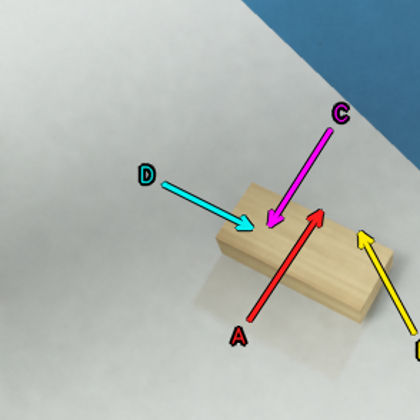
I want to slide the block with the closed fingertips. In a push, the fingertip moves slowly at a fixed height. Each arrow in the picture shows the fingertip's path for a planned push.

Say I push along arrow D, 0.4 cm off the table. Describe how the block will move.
It slides along with almost no turn.

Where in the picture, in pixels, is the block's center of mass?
(305, 252)

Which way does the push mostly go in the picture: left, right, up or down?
right
